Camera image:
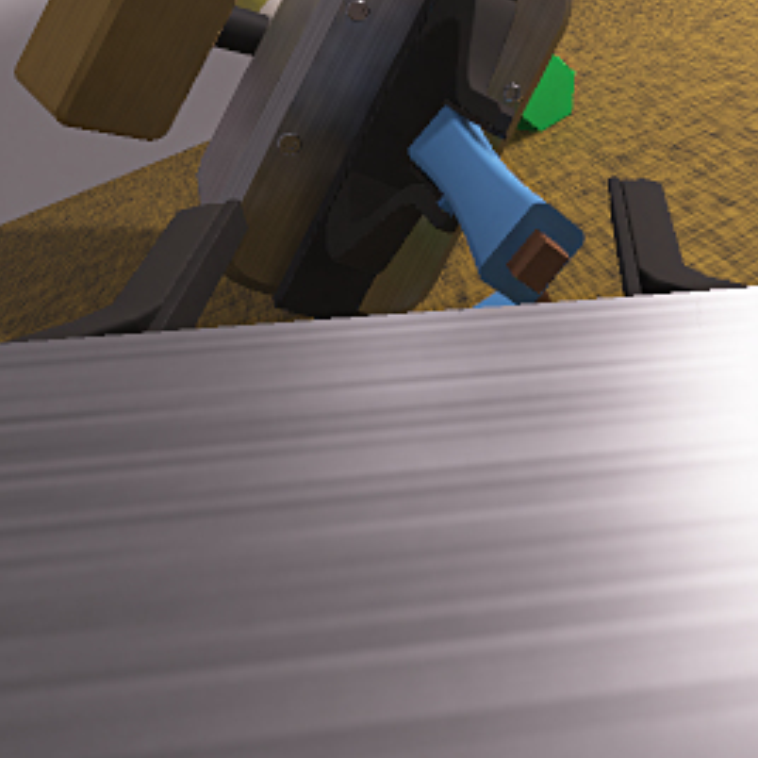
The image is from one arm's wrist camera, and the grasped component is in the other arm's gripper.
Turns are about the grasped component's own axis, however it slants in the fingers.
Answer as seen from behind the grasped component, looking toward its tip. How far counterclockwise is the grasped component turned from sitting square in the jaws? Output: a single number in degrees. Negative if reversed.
12
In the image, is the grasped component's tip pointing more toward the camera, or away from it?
Toward
